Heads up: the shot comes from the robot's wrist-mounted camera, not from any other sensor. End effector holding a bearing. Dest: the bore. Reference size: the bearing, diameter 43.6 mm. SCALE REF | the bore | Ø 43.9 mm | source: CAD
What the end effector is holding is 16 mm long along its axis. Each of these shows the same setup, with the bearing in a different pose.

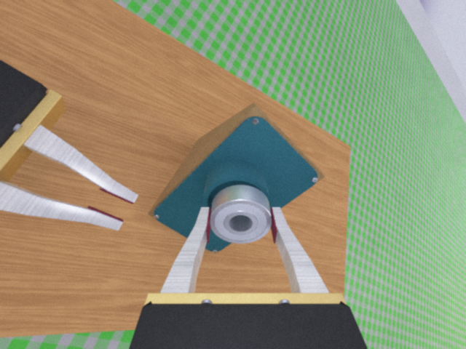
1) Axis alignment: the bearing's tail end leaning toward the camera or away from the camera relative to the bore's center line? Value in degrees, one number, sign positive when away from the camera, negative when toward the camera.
1
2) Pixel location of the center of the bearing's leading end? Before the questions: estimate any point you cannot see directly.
(240, 207)
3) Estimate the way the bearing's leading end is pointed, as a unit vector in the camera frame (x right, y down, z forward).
[0.02, -0.56, 0.83]

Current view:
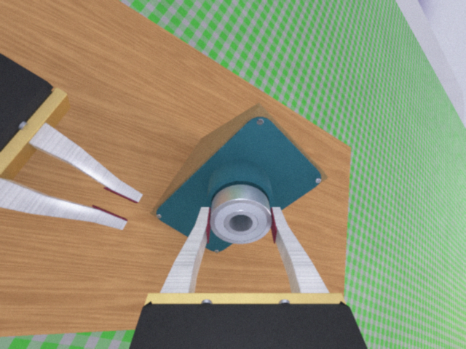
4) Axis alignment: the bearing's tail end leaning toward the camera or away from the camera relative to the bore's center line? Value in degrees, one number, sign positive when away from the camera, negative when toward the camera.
0
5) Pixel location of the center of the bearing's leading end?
(240, 207)
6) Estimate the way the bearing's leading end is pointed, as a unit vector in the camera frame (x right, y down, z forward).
[0.00, -0.54, 0.84]

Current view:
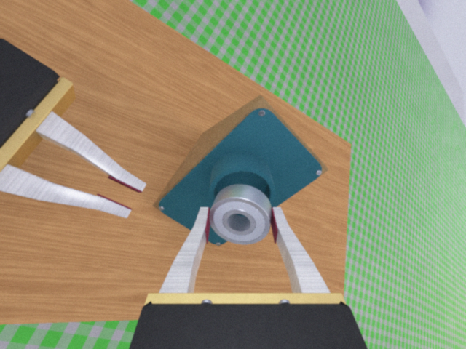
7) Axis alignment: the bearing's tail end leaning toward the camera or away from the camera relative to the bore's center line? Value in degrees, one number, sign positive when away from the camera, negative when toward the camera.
-3
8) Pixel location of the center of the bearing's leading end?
(242, 208)
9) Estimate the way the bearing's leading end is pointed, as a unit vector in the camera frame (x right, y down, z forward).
[0.19, -0.51, 0.84]

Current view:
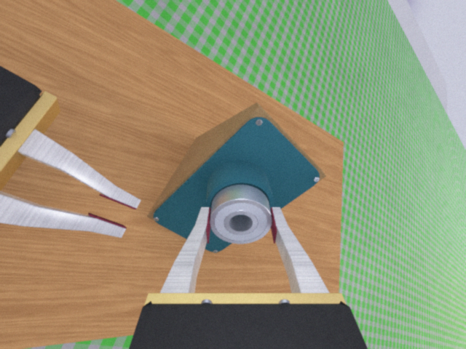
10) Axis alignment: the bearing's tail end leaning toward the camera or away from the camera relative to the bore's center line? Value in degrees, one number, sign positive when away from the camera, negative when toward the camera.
-2
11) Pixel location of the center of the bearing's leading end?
(240, 207)
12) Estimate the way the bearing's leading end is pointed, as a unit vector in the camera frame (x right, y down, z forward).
[0.00, -0.54, 0.84]

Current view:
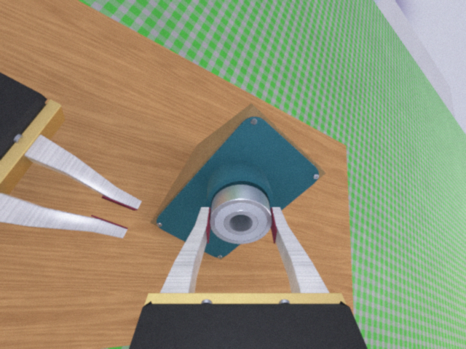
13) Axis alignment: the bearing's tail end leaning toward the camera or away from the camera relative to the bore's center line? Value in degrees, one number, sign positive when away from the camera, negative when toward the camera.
2
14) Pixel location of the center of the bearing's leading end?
(240, 207)
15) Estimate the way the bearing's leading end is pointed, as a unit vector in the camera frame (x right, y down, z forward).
[0.00, -0.54, 0.84]

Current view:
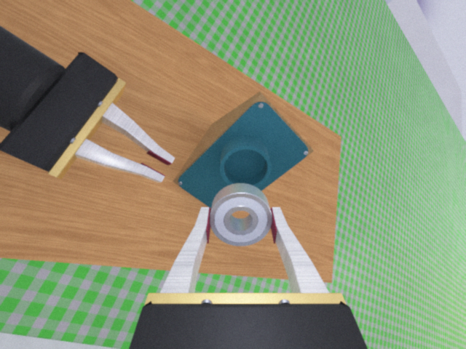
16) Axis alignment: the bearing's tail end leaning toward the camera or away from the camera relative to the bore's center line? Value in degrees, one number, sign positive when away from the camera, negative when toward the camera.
-12
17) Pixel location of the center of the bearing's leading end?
(240, 209)
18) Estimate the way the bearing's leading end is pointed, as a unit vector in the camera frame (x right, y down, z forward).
[0.01, -0.36, 0.93]

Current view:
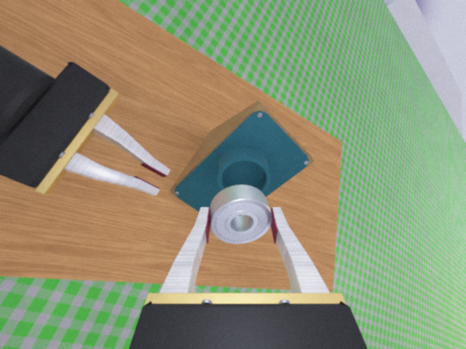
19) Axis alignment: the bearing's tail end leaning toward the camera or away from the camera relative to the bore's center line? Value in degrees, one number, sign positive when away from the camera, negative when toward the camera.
1
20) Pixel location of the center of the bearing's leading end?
(238, 207)
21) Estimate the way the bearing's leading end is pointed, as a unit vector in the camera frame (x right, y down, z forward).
[-0.12, -0.55, 0.83]
